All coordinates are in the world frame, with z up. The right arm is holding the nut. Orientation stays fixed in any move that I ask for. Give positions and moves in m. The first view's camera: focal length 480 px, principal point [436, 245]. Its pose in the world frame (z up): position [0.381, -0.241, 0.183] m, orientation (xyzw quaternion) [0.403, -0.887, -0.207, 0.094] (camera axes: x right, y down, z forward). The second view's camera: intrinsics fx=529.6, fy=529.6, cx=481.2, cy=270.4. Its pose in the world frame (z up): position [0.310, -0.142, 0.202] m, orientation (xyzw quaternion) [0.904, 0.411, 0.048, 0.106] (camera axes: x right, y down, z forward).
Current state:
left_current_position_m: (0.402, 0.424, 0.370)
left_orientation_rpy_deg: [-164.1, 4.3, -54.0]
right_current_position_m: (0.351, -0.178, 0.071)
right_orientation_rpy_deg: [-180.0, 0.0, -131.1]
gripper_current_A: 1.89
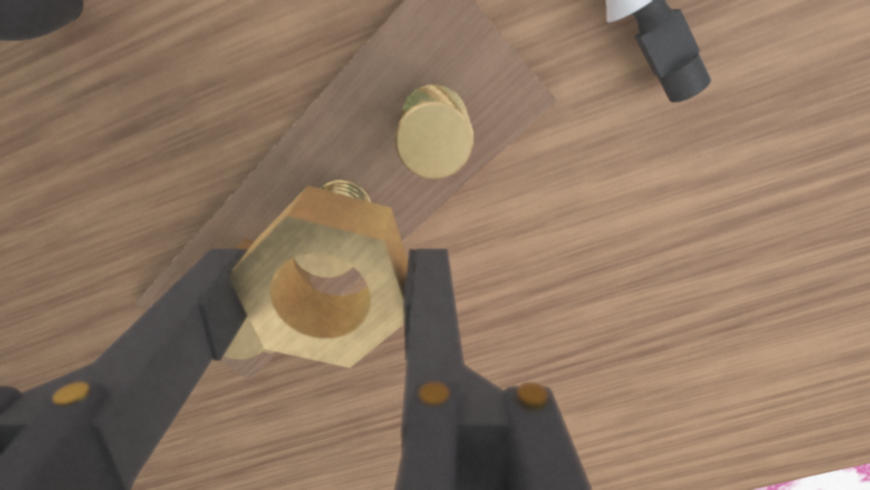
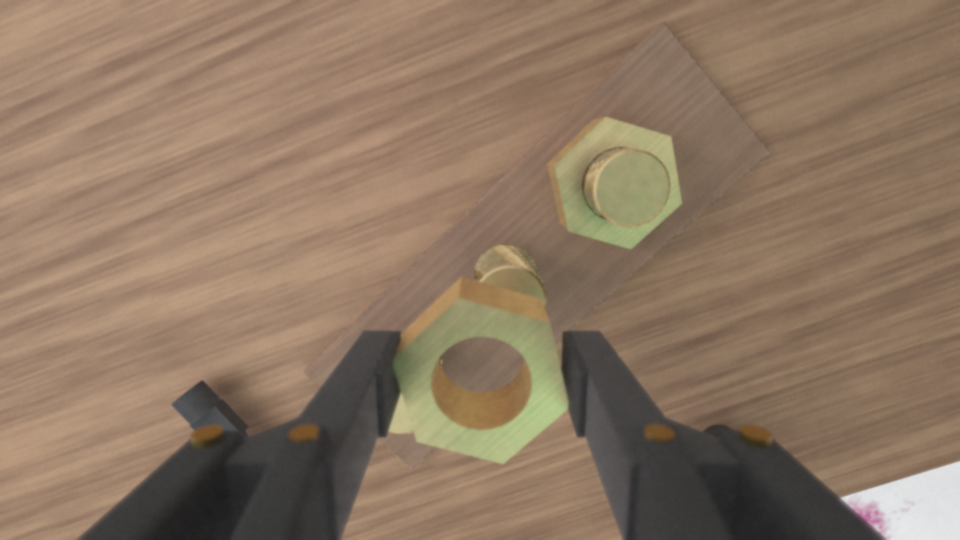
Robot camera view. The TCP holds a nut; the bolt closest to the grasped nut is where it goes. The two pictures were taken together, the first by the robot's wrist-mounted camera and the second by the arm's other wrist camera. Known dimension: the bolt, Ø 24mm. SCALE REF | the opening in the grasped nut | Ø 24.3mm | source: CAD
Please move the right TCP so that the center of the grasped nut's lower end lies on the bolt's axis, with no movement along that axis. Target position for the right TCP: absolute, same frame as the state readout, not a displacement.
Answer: (0.351, -0.166, 0.071)

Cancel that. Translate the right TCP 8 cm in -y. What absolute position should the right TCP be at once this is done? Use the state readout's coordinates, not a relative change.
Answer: (0.351, -0.258, 0.071)
